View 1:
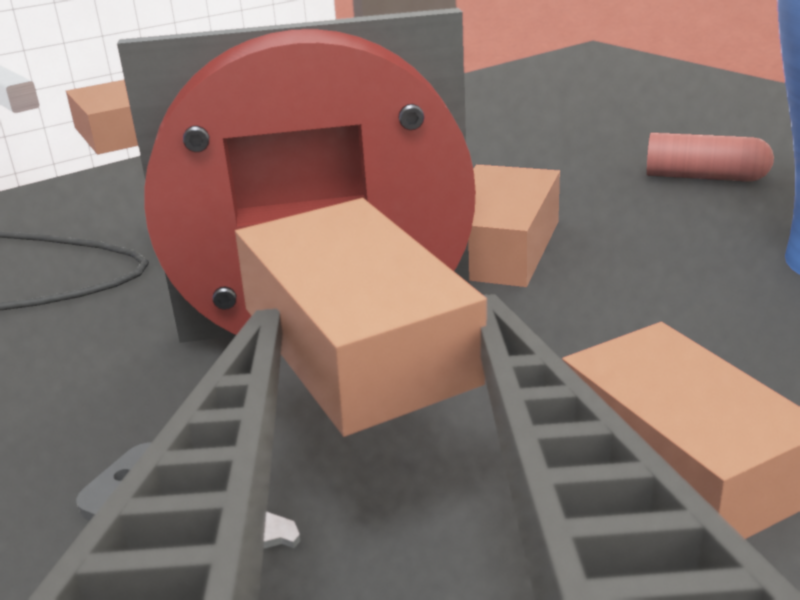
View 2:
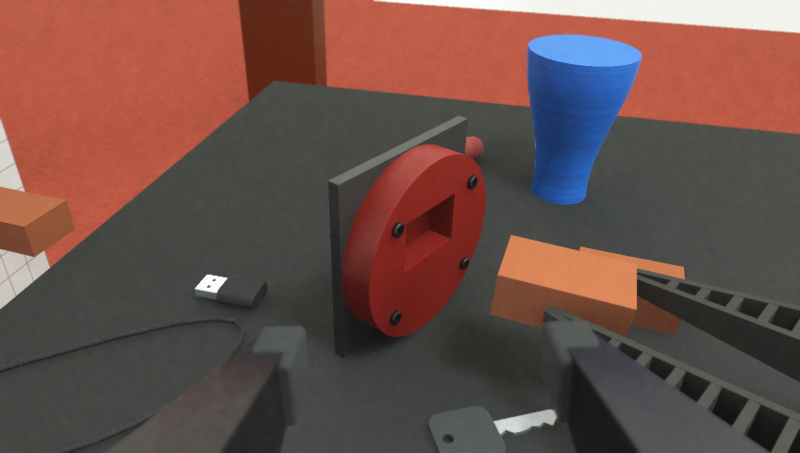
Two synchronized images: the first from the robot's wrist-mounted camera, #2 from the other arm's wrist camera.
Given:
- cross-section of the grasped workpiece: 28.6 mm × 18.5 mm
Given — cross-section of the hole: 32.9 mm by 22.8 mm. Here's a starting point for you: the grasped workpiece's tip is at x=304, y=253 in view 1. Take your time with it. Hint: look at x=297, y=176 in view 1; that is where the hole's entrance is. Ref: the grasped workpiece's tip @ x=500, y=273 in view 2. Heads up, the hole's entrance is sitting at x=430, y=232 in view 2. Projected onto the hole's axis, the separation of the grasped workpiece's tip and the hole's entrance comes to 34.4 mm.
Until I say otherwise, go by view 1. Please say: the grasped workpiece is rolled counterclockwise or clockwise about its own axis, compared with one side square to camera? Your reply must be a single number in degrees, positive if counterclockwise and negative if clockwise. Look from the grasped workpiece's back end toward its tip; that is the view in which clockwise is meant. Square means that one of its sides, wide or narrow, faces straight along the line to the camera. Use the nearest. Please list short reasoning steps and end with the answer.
Across its tip, its midline runs from x=240, y=270 to x=364, y=236
Square to the camera, that would run from x=255, y=300 to x=353, y=206
So it's rolled about 33° clockwise
Answer: -33
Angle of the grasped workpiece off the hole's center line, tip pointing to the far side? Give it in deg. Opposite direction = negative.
-3
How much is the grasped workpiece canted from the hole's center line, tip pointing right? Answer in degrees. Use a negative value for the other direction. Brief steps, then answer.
Tip at x=304, y=253
30 mm back along its center line: x=368, y=318
If it were straight, that would be at x=312, y=323
The difference has a component of 56.2 px right
At about 5.41 px/mm, that's 56.2 / 5.41 = 10.4 mm
Its back end leans asin(10.4 / 30) = 20° that way, so its tip points left
Answer: -20
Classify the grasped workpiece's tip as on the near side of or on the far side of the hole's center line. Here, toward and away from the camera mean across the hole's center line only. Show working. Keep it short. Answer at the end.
View 1: tip at x=304, y=253, hole at x=297, y=176
View 2: tip at x=500, y=273, hole at x=430, y=232
Let g be the gap along the axis, d the offset away from view 1's camera, and s the offset to the right in view 1
s ≈ -0.4 mm
In view 1 it looks 16.2 mm out along the axis: 0.36 g + 0.93 d = 16.2
In view 2 it looks 31.3 mm out along the axis: 0.88 g + 0.29 d + 0.38 s = 31.3
Solving: g = 34.4 mm, d = 4.1 mm
Answer: far side
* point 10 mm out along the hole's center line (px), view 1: x=299, y=191
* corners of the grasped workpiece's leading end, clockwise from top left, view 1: x=235, y=230, x=362, y=198, x=367, y=273, x=246, y=308
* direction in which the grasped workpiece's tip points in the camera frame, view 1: [-0.48, -0.45, 0.76]
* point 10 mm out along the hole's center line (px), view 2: x=450, y=241
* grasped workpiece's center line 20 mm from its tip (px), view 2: x=552, y=286
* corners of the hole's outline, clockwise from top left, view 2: x=406, y=224, x=454, y=193, x=451, y=238, x=404, y=272
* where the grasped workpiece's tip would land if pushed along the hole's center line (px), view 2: x=428, y=241
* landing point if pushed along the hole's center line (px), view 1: x=298, y=192
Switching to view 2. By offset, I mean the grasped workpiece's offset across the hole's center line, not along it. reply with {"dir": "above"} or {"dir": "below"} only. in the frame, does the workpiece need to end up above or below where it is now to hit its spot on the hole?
{"dir": "above"}
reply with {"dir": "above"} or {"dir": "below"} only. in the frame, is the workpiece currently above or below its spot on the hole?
{"dir": "below"}
